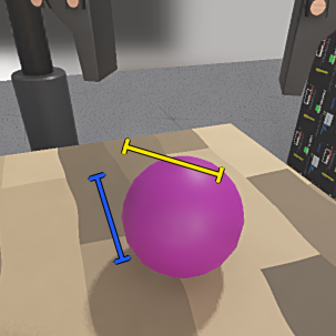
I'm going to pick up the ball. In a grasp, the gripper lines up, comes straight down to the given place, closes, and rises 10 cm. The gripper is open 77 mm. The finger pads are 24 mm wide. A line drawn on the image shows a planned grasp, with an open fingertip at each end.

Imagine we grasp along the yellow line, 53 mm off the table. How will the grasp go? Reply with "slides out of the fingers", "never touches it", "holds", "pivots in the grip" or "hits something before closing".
hits something before closing
